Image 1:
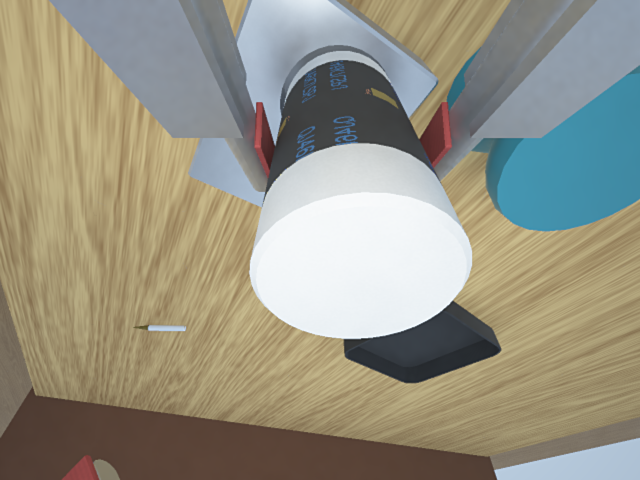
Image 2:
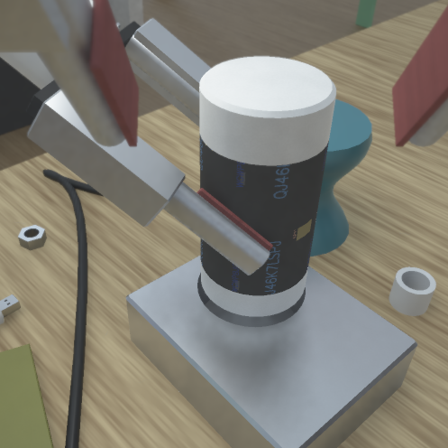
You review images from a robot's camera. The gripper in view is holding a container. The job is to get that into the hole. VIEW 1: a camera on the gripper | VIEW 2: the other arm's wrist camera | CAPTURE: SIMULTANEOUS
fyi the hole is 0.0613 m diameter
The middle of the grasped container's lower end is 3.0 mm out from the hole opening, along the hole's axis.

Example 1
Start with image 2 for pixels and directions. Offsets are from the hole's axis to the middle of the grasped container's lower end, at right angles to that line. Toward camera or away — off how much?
2 mm away from the camera.
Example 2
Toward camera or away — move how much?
2 mm toward the camera.
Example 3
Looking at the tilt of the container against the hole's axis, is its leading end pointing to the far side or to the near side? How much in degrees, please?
0 degrees
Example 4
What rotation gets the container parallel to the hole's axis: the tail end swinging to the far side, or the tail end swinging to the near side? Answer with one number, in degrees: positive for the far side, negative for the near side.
0
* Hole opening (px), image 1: [336, 109]
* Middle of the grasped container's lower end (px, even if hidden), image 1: [339, 111]
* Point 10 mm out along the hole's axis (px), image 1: [337, 116]
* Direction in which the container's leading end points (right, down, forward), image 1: [0.00, -0.69, 0.72]
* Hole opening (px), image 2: [251, 285]
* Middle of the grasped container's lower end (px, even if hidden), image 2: [252, 279]
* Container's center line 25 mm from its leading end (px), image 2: [255, 246]
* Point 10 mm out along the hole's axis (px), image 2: [252, 272]
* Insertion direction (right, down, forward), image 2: [-0.03, 0.78, 0.63]
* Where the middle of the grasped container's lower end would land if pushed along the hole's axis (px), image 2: [252, 283]
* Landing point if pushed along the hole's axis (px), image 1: [339, 109]
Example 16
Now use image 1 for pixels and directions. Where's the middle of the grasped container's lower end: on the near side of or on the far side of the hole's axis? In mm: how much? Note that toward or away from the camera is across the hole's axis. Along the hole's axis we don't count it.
0 mm
